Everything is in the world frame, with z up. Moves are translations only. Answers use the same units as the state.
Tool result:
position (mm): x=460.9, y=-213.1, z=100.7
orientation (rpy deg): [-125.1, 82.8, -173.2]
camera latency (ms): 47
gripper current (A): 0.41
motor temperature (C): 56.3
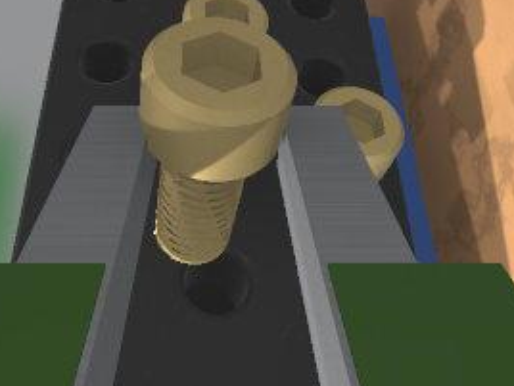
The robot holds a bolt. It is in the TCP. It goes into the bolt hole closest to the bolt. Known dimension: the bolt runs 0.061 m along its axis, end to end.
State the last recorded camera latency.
47 ms
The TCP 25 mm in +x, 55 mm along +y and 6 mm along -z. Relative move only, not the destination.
x=25.0, y=55.0, z=-6.0
